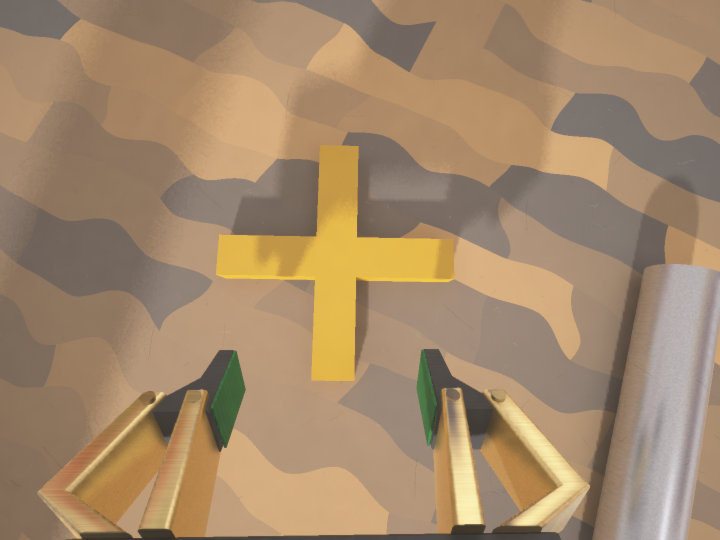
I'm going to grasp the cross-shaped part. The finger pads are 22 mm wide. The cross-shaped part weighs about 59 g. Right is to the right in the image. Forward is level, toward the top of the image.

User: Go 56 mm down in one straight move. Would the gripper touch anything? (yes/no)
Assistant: yes
